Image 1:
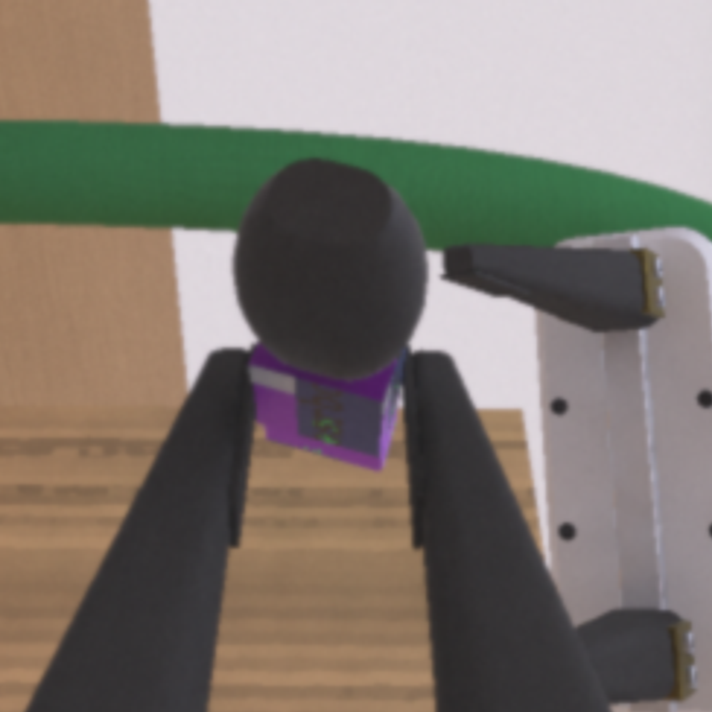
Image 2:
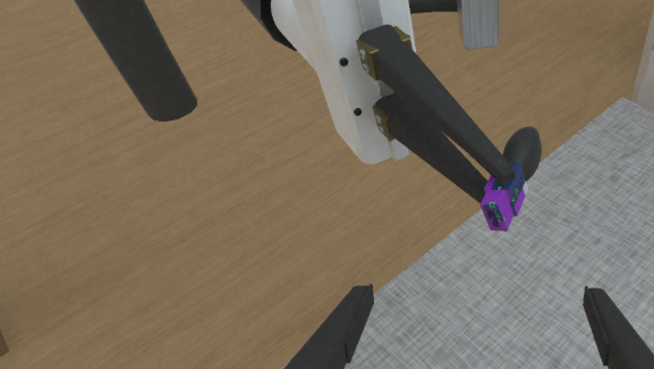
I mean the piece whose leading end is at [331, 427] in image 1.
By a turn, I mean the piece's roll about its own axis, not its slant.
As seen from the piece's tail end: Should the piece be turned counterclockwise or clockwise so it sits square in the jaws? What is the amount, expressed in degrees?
counterclockwise, 16°

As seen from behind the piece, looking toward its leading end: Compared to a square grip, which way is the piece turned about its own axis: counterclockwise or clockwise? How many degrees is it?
clockwise, 16°

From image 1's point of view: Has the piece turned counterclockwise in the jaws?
no

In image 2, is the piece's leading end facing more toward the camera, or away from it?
toward
